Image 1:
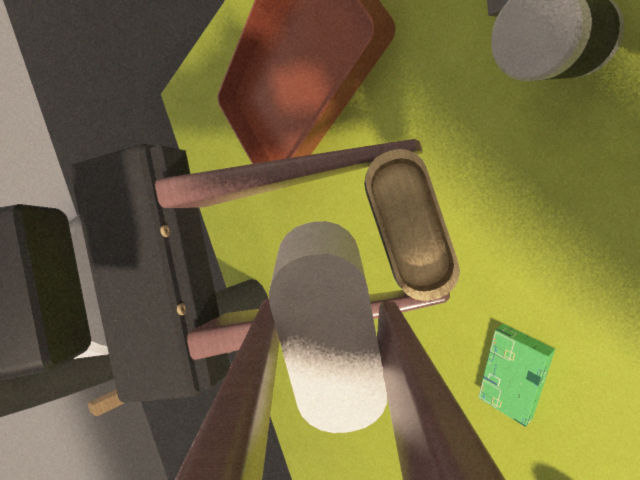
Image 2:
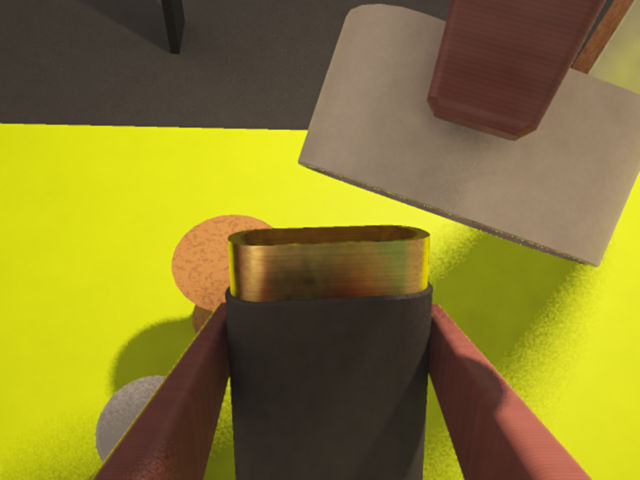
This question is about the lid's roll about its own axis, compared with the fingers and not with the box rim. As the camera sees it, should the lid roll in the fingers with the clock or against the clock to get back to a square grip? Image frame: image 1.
with the clock

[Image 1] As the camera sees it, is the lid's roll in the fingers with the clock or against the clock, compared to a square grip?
against the clock

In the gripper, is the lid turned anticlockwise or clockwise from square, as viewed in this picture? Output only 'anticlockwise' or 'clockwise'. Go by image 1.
anticlockwise

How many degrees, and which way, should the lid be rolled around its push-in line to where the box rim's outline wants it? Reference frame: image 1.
9° counterclockwise.

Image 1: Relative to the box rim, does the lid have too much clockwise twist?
Yes.

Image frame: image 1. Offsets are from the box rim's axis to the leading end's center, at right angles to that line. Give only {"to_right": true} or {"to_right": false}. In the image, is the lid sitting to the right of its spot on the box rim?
{"to_right": false}

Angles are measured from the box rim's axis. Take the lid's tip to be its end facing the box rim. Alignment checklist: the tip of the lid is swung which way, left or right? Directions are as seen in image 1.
left

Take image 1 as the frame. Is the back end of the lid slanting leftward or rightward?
It slants rightward.

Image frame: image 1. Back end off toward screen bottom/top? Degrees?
Toward screen bottom, 18°

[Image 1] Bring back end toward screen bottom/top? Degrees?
Toward screen top, 18°

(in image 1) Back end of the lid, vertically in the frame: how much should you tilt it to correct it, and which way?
18°, up

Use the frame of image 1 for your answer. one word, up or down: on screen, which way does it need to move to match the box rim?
up
